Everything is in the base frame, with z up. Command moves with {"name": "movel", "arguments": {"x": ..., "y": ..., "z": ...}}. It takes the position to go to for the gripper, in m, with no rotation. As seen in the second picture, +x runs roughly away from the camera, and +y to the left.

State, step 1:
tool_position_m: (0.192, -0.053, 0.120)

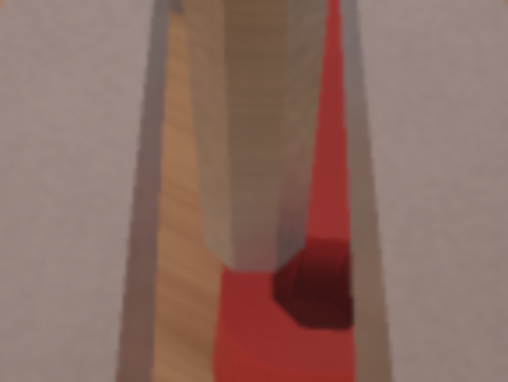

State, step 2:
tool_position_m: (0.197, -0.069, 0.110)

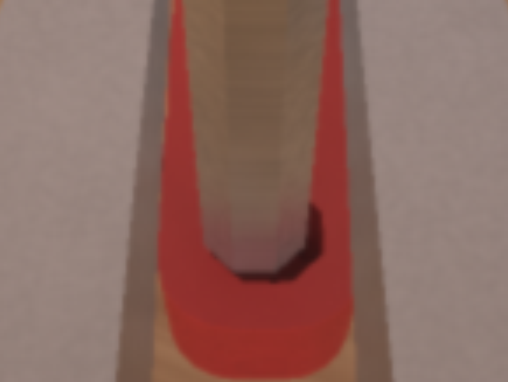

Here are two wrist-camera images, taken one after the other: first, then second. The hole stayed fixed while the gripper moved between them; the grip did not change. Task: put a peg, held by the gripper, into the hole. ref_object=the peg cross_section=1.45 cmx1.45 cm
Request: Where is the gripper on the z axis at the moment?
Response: 0.110
